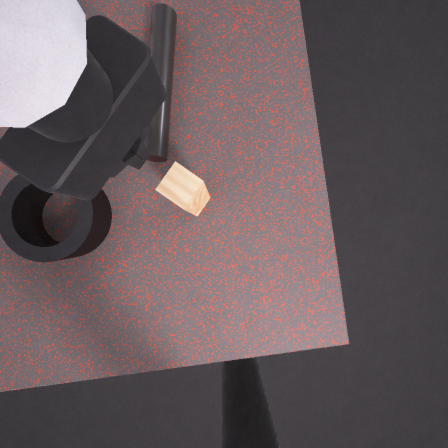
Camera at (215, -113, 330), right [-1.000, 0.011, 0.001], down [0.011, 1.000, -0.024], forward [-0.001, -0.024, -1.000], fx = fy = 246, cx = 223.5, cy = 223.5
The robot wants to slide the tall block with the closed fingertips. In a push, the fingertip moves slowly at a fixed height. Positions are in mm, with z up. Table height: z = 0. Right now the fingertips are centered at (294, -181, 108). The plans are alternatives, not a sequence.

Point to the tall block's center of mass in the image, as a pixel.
(188, 194)

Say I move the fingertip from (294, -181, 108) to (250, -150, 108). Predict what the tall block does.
It starts to tip over.

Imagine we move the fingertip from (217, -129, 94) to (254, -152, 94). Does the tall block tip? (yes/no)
yes

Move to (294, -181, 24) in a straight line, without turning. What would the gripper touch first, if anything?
Nothing
